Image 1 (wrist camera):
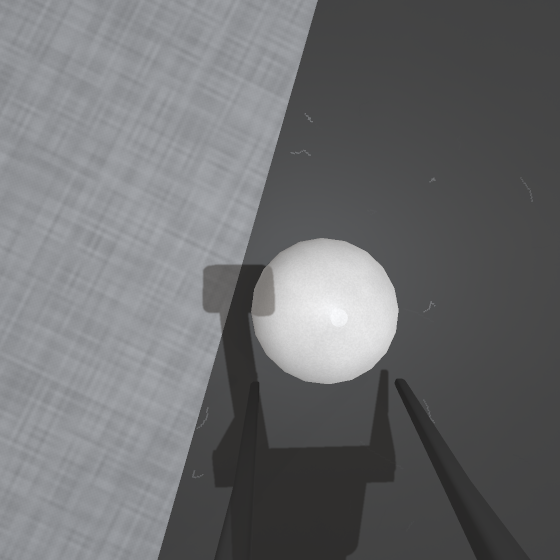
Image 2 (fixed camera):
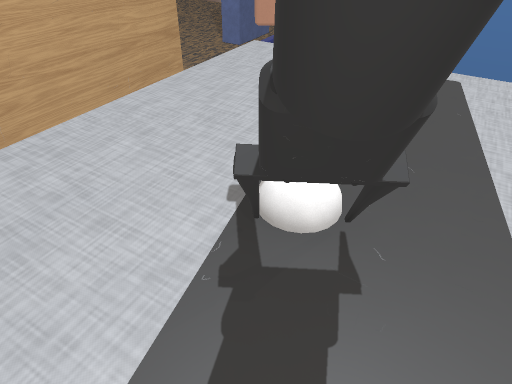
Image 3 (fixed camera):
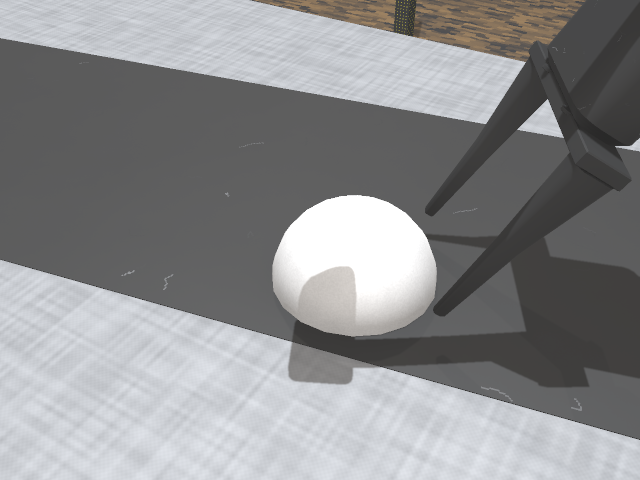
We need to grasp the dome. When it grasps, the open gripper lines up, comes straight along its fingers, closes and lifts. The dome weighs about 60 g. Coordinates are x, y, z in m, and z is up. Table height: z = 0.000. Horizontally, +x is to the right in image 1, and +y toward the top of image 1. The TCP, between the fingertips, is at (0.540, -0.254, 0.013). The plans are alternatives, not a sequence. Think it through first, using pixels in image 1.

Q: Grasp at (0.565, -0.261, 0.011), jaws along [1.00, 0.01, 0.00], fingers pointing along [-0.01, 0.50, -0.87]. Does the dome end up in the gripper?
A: Open fingertips: (312, 394) and (443, 391)
Their height above the table: 0.011 m
Way in: clear.
Between the pads: nothing. They close 0.004 m short of it.
Answer: No

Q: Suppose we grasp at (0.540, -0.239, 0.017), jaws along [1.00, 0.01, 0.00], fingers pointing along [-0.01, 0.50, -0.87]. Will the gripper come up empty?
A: Open fingertips: (259, 352) and (399, 349)
Their height above the table: 0.017 m
Way in: clear.
The fingers overlap it by 0.013 m from their tips.
They meet a corner or a slope.
That's too steep for friction to hold.
Answer: Yes

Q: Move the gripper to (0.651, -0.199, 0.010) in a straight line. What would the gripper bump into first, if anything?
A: Path of the gripper's tip: (327, 382) to (548, 266)
Height above the table: 0.013 m to 0.010 m
After 0.013 m, a finger hits the dome at (284, 369).
Answer: The dome
